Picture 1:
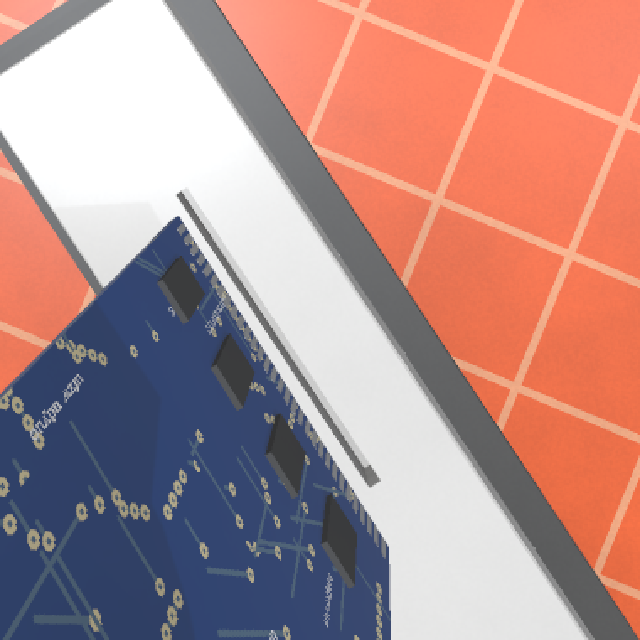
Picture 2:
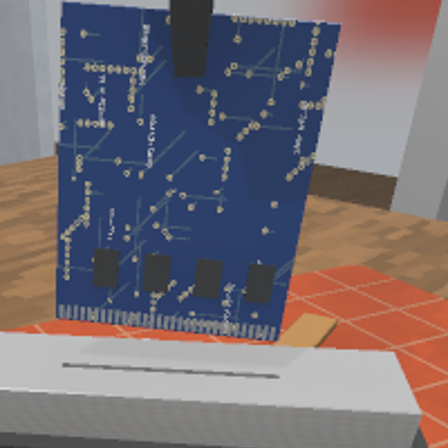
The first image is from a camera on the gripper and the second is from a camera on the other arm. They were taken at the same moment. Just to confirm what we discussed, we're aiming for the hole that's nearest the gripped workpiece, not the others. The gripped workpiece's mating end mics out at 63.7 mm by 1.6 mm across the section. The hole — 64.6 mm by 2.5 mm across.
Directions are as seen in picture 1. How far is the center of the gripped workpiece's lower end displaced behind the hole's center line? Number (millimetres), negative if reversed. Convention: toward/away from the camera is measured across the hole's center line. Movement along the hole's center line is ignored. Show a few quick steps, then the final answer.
Picture 1: leading end at [278, 379], hole at [277, 337]
Picture 2: leading end at [165, 329], hole at [168, 370]
Let g be the gap along the axis, d the offset away from picture 1's camera, and s the offset to the right in picture 1
s ≈ -0.5 mm
In picture 1 it looks 6.5 mm out along the axis: 0.39 g + 0.92 d = 6.5
In picture 2 it looks 11.3 mm out along the axis: 0.9 g + 0.23 d - 0.36 s = 11.3
Solving: g = 11.8 mm, d = 2.0 mm
Answer: +2.0
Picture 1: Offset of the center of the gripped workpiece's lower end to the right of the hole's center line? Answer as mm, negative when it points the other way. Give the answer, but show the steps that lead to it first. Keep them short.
Leading end at [278, 379], hole at [277, 337]
Gap along the axis ≈ 11.8 mm
Pushed straight in, it lands at [276, 348]
Its miss has a component of 2.5 px to the left
Scale that way ≈ 5.41 px/mm
Offset = 2.5 / 5.41 = 0.5 mm
Answer: -0.5
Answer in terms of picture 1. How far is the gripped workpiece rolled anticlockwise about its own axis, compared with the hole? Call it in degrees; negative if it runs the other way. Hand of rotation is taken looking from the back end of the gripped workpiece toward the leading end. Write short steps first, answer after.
Across its leading end, its midline runs from [178, 222] to [381, 542]
Matched to the hole, that would run from [178, 222] to [381, 542]
So it's rolled about 0°
Answer: 0
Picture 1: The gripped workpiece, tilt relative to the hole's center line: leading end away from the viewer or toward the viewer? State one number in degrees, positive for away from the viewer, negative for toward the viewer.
-2
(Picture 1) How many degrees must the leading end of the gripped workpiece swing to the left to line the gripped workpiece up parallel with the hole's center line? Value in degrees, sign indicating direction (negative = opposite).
+10
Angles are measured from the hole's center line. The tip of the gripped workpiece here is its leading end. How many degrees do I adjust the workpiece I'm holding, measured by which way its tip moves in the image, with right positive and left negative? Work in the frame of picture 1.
-10°
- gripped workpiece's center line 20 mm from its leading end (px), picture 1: [257, 456]
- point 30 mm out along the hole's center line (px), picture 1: [284, 428]
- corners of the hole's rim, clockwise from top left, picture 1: [176, 196], [187, 188], [379, 479], [368, 486]
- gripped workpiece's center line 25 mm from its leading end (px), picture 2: [176, 232]
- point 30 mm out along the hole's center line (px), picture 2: [173, 264]
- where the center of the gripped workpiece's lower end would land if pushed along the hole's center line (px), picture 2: [164, 368]
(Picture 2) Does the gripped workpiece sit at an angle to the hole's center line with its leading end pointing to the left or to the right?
left
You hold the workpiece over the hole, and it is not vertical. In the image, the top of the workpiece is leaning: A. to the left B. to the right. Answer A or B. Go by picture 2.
B
